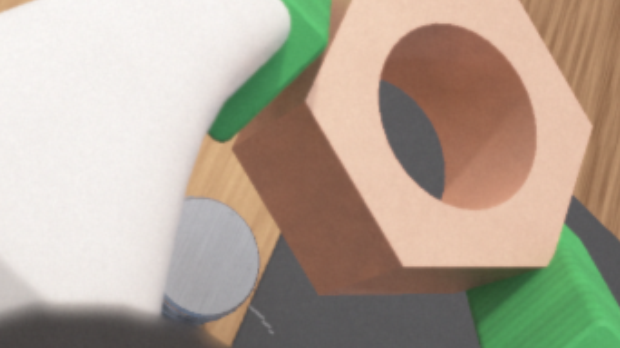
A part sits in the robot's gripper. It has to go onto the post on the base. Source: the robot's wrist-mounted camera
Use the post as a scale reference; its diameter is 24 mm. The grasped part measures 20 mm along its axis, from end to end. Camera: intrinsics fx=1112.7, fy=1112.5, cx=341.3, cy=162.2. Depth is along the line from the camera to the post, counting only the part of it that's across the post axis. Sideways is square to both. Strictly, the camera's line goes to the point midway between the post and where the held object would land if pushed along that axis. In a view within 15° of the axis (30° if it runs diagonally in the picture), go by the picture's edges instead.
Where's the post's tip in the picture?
(205, 256)

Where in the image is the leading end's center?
(374, 158)

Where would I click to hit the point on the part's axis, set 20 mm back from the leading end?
(458, 115)

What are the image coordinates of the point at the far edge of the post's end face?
(251, 232)

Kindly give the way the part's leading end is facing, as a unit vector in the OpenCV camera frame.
[-0.51, 0.26, 0.82]

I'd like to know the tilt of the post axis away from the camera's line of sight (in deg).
26.7°

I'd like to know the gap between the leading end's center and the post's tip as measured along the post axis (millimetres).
61.0 mm

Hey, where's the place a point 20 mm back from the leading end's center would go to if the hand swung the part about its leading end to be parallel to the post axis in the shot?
(458, 114)

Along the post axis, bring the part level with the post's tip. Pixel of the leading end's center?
(198, 248)

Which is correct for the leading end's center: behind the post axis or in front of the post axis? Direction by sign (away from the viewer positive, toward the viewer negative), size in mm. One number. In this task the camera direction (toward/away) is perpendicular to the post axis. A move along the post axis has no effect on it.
-0.6

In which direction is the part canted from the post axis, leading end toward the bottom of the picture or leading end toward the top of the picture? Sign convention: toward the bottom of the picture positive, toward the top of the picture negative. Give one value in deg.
-0.4

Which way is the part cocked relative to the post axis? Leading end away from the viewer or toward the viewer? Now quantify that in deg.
Away, 0.3°
